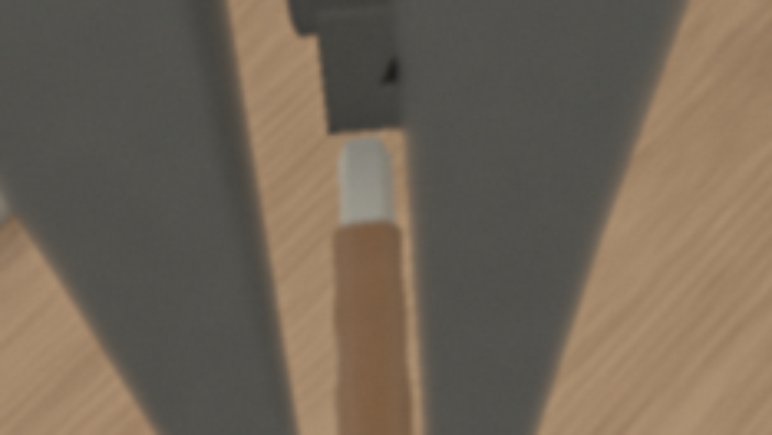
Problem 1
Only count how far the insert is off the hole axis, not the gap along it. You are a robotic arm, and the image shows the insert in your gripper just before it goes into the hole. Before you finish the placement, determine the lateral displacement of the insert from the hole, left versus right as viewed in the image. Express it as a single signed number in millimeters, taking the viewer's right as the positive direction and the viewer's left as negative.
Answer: -4.7 mm
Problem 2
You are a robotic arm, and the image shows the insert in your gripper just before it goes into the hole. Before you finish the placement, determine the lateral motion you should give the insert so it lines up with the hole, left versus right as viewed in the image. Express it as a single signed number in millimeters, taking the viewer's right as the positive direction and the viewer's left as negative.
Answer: +4.7 mm
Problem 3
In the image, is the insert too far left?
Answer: Yes
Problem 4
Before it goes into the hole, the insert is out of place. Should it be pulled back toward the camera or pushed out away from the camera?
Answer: Pulled back
